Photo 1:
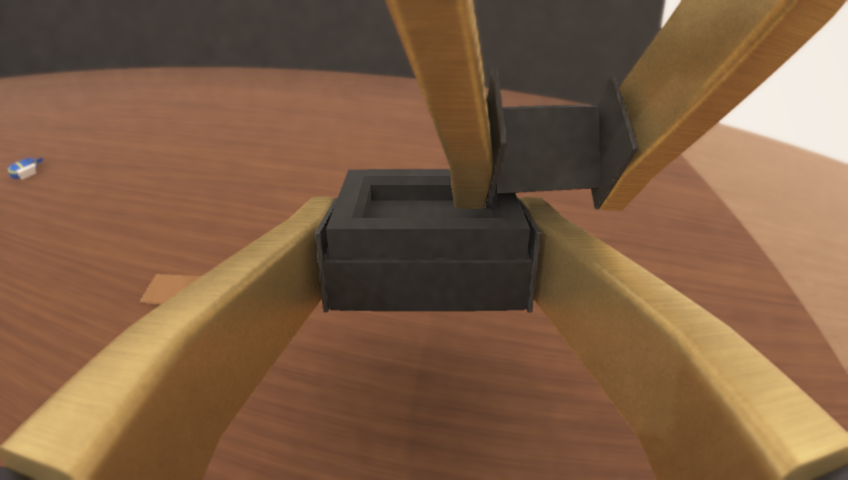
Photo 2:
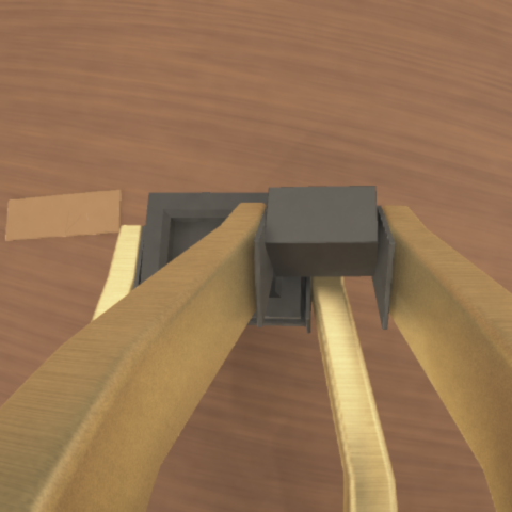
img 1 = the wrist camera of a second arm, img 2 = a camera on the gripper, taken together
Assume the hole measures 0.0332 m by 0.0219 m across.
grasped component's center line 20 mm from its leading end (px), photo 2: (321,215)
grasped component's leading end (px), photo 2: (325,250)

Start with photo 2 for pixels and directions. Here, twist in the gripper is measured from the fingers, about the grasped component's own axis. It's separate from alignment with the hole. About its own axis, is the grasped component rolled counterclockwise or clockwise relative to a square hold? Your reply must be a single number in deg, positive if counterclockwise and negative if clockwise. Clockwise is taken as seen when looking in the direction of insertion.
-0.5
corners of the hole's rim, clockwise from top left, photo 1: (369,178), (484,178), (495,214), (360,214)
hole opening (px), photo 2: (219,252)
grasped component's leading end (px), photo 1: (542,185)
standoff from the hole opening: 3.0 mm

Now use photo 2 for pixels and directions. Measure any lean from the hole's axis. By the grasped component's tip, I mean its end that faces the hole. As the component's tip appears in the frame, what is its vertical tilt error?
Tip tilted down

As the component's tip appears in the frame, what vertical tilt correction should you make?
Tip tilted up

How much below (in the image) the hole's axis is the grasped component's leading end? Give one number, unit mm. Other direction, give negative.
0.2
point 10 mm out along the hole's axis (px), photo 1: (427,160)
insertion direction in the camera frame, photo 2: [-0.01, 0.20, 0.98]
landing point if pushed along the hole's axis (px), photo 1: (541,195)
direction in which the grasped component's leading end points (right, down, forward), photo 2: [0.06, 0.43, 0.90]
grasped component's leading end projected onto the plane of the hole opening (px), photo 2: (325,252)
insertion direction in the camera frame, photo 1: [0.00, 0.86, 0.51]
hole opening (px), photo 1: (427,194)
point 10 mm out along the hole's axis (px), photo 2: (212,244)

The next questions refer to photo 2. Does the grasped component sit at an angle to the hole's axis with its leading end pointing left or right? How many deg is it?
right, 4.1 degrees

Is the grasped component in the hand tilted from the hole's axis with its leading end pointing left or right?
right
